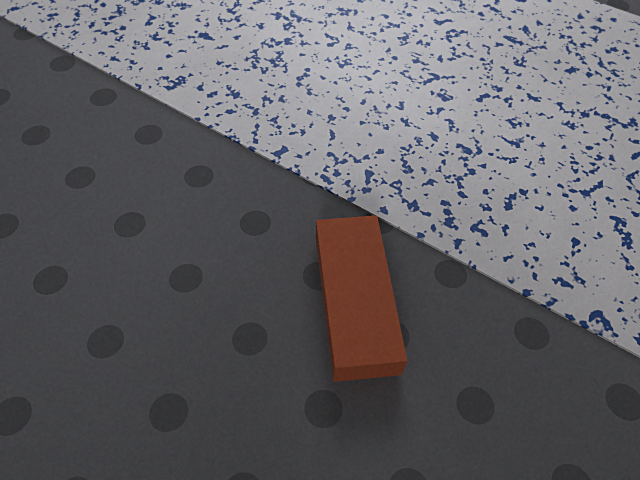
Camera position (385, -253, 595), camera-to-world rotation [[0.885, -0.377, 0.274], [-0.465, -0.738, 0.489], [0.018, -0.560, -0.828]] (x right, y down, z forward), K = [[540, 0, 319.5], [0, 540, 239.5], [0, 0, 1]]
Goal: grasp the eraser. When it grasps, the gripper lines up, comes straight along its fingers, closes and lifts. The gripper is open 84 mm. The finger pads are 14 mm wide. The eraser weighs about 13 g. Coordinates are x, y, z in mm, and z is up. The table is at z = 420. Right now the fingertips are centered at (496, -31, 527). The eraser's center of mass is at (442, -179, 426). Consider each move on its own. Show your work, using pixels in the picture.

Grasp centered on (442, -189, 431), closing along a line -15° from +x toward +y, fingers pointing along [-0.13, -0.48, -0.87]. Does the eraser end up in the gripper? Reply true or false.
Open fingertips: (247, 332) and (486, 286)
Their height above the table: 11 mm
Way in: clear.
The fingers overlap it by 6 mm from their tips.
Width at the pads: 23 mm
Once gripped, the pads press on it about 5° from head-on.
Weight: about 13 g
Center of mass: (356, 293)
The pads can hold that.
Answer: true

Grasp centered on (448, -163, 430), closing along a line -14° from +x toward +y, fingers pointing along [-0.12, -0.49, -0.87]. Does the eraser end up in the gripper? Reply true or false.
Open fingertips: (235, 268) and (456, 223)
Their height above the table: 10 mm
Way in: clear.
The fingers overlap it by 7 mm from their tips.
Width at the pads: 24 mm
Once gripped, the pads press on it about 10° from head-on.
Weight: about 13 g
Center of mass: (356, 293)
The pads can hold that.
Answer: true
